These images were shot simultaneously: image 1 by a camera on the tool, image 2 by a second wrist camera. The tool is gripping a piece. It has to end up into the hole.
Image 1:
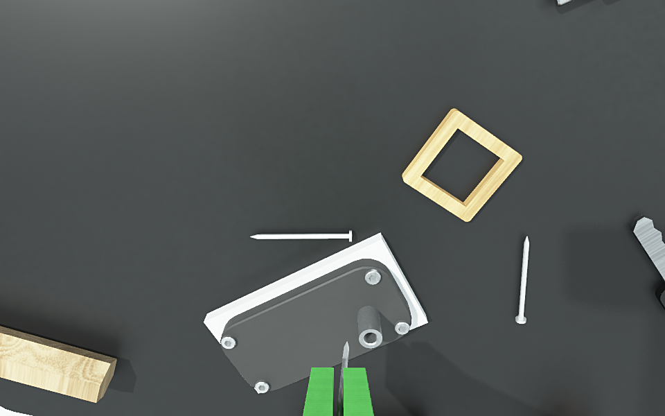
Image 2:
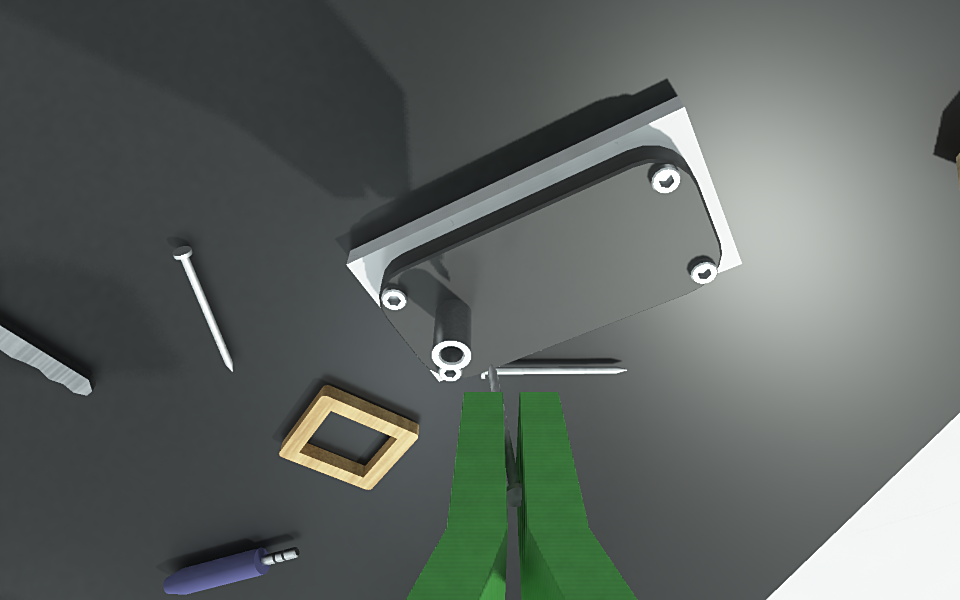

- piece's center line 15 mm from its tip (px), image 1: [343, 377]
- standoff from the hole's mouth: 2.2 mm
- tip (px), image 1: [347, 341]
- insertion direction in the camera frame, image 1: [0.01, -0.39, 0.92]
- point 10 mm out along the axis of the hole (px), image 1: [372, 357]
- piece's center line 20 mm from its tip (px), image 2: [502, 424]

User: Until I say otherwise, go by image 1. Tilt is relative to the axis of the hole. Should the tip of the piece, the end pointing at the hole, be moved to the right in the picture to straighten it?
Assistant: No

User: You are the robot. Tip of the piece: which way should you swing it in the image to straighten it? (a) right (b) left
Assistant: b

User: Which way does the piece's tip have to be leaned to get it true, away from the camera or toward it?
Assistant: Away

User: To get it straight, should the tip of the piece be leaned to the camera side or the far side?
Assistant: Lean it 9° to the far side.
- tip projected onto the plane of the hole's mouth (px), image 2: [490, 357]
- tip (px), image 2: [491, 364]
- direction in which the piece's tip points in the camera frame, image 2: [-0.09, -0.47, 0.88]

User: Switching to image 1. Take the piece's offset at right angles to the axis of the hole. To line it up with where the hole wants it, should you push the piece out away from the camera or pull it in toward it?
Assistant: Push out

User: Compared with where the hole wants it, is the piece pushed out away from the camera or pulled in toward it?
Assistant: Pulled in
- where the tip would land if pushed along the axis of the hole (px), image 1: [347, 337]
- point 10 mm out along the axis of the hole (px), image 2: [449, 389]
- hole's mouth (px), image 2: [451, 355]
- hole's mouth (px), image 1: [370, 338]

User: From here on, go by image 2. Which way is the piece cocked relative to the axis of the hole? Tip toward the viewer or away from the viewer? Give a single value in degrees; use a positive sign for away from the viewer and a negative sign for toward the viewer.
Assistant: +10
